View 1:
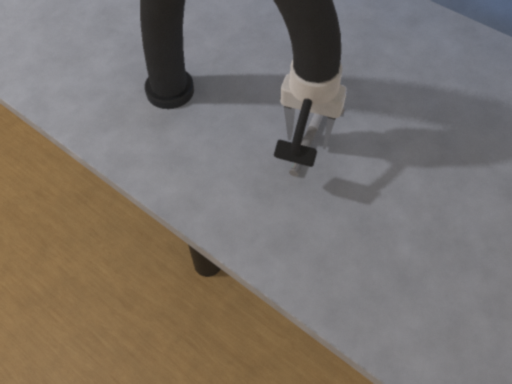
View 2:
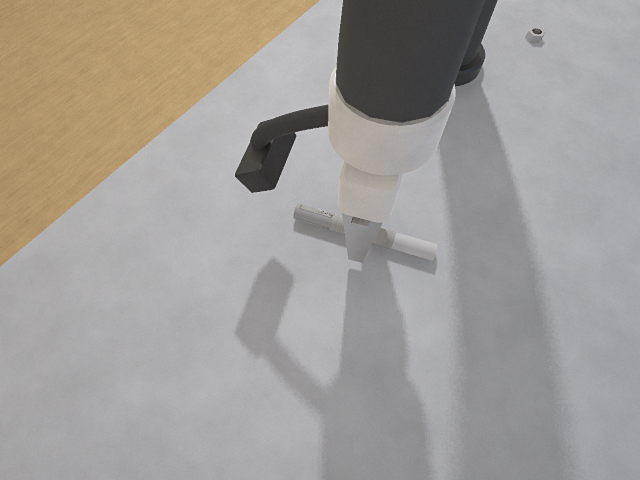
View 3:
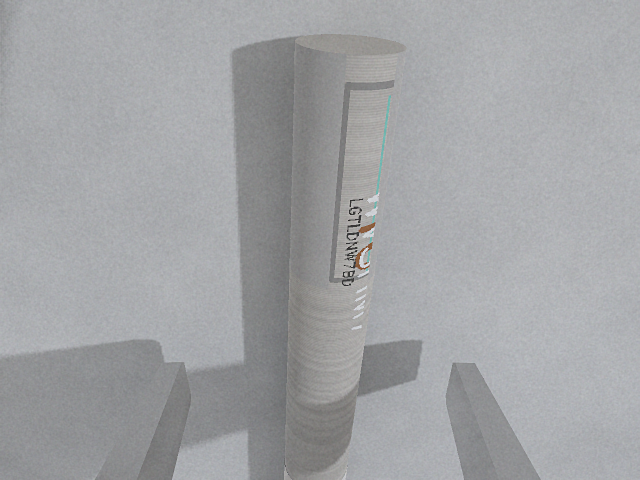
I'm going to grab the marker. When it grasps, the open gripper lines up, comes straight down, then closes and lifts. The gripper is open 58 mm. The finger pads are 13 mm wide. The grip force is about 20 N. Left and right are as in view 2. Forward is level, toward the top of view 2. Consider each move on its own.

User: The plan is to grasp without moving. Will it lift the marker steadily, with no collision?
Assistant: Yes.

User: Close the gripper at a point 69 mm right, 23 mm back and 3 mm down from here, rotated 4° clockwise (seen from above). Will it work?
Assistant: Yes

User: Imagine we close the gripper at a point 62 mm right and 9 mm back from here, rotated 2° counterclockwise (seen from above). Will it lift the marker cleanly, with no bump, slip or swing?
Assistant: Yes.

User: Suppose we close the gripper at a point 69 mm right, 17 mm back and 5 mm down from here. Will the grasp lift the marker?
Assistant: Yes.

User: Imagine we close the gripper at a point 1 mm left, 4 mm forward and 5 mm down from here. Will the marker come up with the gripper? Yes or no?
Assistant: Yes

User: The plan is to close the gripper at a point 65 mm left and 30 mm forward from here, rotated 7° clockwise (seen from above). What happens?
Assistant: It's held firmly, and lifts cleanly.
